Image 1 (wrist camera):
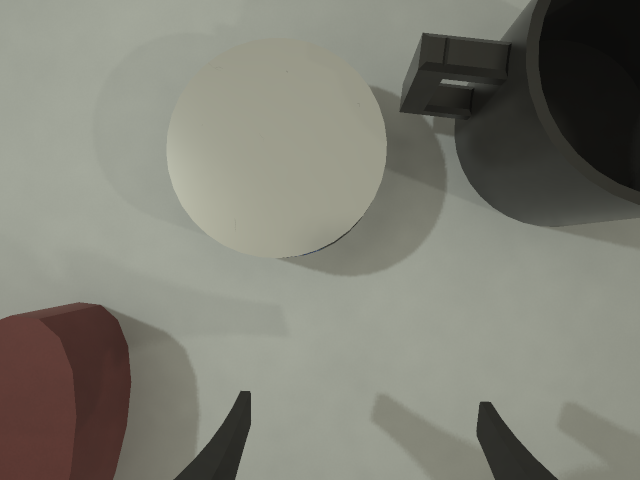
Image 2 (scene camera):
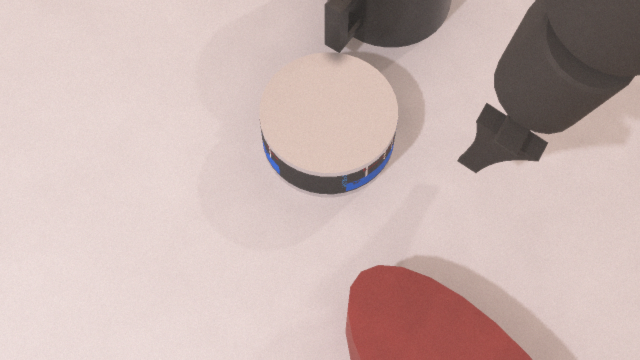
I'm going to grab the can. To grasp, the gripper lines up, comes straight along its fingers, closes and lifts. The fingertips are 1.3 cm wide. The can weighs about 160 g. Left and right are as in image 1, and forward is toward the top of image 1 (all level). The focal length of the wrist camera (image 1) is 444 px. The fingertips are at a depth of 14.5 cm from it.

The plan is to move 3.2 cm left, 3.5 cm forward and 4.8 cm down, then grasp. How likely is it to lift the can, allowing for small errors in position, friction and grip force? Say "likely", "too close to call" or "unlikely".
unlikely

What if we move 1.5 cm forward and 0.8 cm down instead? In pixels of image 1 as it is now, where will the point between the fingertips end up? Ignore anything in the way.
(361, 360)

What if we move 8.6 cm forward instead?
(362, 150)

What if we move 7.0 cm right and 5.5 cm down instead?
(514, 369)

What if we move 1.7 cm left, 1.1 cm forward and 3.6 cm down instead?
(316, 351)
